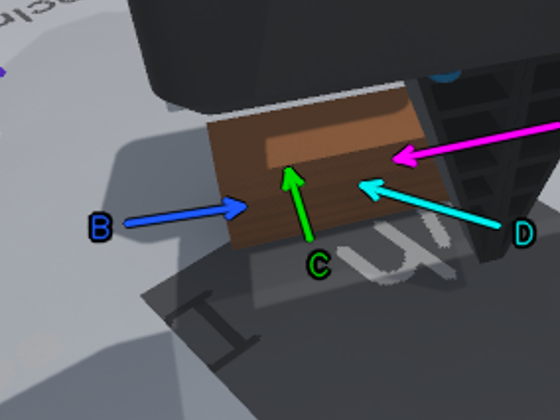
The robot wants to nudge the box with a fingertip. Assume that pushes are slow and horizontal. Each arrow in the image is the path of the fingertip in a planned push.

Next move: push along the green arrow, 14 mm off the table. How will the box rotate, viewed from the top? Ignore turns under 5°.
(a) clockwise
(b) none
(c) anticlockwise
a
